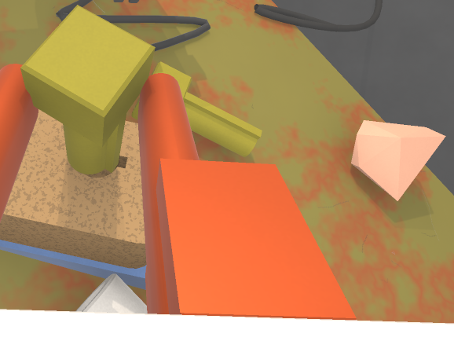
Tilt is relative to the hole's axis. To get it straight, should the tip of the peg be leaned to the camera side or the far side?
Lean it 6° to the camera side.

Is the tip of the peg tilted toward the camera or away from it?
away

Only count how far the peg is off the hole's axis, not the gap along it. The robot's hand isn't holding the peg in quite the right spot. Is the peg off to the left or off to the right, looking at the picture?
It's off to the left.

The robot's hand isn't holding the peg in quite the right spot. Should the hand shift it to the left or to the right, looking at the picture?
It should shift it to the right.

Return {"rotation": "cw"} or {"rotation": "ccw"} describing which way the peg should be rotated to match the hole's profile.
{"rotation": "ccw"}
